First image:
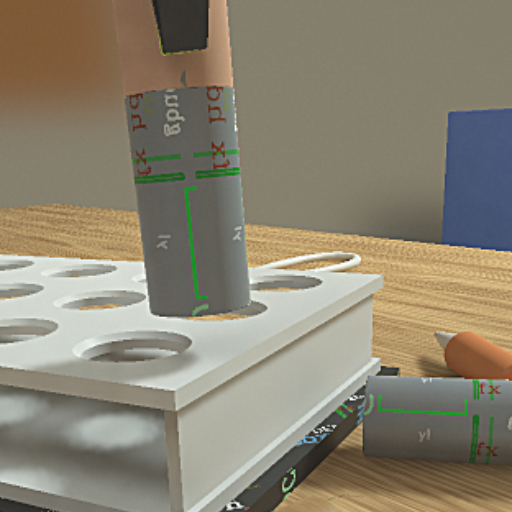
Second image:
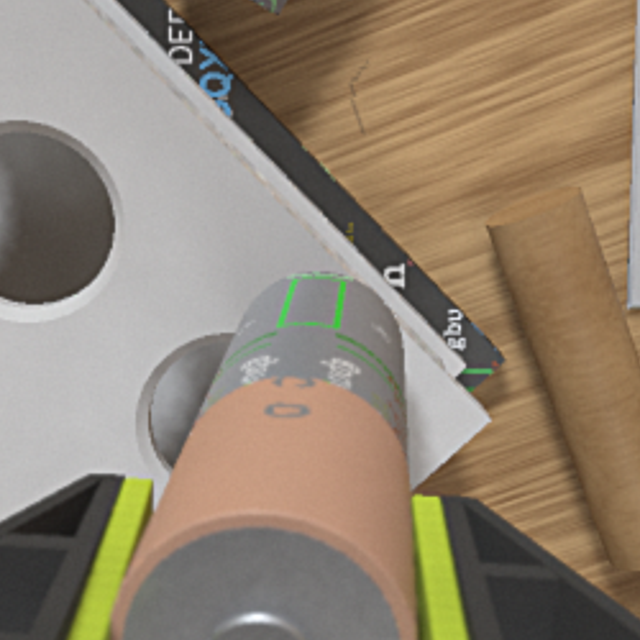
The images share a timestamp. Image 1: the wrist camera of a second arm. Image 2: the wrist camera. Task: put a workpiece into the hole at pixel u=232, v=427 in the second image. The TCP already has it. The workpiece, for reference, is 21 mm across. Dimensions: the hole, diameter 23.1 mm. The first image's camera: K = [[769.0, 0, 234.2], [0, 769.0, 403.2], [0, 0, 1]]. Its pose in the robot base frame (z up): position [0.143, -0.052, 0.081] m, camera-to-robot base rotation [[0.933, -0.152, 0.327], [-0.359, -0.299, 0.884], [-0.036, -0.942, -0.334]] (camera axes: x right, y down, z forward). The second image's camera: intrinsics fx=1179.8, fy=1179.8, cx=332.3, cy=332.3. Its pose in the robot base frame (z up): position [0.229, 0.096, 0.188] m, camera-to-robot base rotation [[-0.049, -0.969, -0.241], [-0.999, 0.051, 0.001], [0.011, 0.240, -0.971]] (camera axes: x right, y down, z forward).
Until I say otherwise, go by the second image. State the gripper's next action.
Tilt the workpiece's rear end 3° to the right and 2° toward the viewer, pivoting on its leading end. Move the workpiece 9.9 mm to the left and 14.2 mm away from the viewer. Then guide it straight in.
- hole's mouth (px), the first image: [132, 345]
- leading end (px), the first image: [200, 308]
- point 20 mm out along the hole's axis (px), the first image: [125, 254]
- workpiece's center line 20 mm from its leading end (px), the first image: [190, 209]
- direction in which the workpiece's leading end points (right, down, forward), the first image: [0.09, 0.95, 0.29]
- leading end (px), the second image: [319, 352]
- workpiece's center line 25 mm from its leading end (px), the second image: [305, 422]
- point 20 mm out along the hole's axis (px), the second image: [220, 481]
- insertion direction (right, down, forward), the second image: [-0.01, -0.24, 0.97]
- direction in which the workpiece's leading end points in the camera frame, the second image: [0.04, -0.27, 0.96]
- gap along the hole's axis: 9.3 mm
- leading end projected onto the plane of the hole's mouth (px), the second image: [319, 334]
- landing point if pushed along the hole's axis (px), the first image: [202, 351]
